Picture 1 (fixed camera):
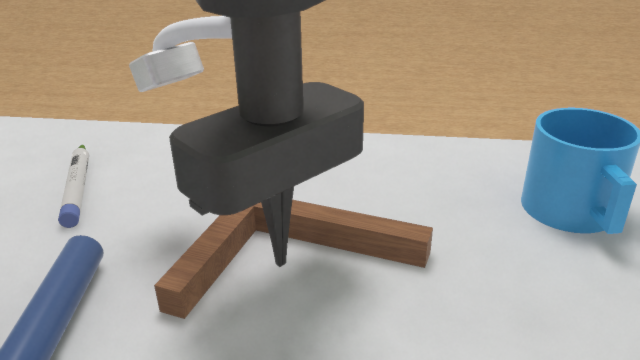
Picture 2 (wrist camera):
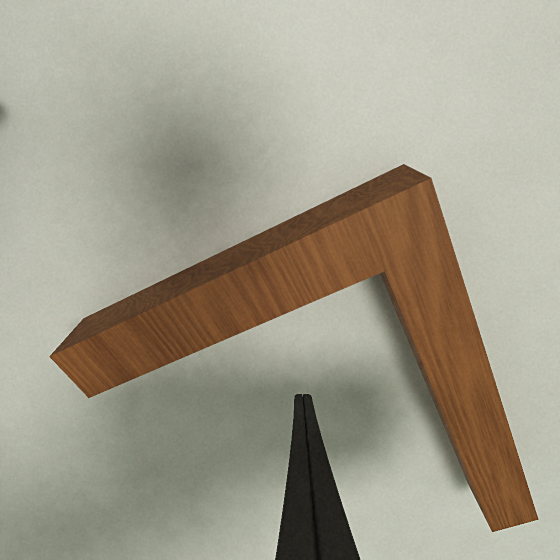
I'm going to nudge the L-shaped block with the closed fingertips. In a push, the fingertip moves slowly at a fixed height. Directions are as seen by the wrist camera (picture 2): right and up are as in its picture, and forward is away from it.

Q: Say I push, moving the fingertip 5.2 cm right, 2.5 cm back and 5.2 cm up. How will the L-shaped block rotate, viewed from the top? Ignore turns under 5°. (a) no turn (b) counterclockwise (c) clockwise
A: a

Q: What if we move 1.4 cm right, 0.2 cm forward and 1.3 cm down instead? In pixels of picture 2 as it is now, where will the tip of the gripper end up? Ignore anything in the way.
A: [335, 427]

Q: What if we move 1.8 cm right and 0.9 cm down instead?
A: [346, 420]

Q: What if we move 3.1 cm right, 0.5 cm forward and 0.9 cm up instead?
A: [375, 373]

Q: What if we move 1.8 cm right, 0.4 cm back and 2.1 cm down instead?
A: [347, 453]

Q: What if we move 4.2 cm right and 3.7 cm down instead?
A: [405, 489]

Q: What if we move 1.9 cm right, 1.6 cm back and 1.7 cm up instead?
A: [357, 363]
